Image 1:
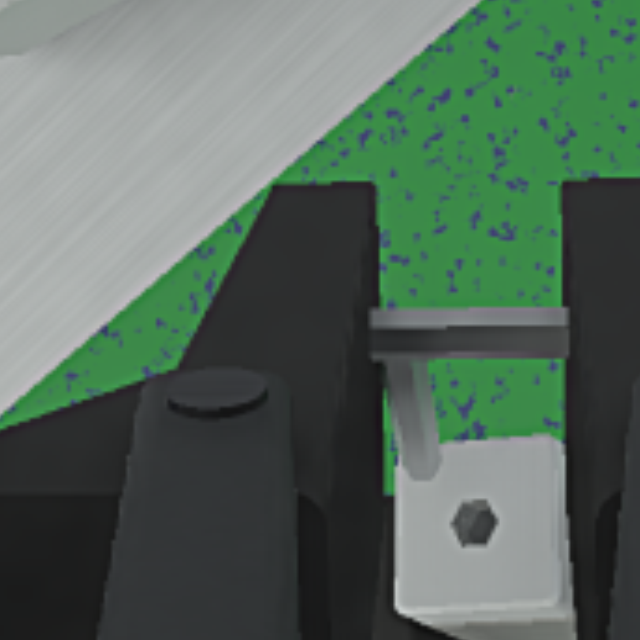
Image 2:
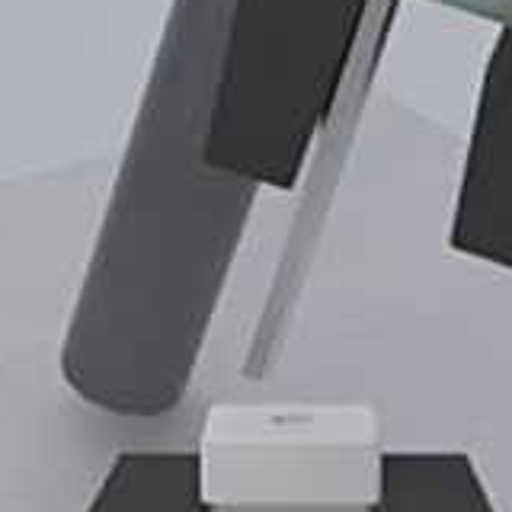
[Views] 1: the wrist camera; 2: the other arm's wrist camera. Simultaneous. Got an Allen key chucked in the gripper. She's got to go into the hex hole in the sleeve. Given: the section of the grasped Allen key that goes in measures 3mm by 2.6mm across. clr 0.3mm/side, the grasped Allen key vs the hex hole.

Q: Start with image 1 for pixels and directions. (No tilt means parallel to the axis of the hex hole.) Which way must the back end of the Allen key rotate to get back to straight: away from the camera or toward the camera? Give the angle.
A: Away from the camera, 16°

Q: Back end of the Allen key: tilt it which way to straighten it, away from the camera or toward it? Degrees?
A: Away from the camera, 16°

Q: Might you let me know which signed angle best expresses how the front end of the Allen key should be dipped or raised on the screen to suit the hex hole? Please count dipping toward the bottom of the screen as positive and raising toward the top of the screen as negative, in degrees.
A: -10°

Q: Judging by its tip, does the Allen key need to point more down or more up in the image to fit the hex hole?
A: up

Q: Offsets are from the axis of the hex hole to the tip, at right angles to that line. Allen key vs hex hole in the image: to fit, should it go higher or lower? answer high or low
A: low

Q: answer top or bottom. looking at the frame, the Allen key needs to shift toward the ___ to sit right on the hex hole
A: bottom

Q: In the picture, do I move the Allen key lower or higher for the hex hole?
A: Move it lower in the picture.

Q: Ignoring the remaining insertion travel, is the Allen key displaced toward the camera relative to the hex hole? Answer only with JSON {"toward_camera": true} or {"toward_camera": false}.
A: {"toward_camera": false}
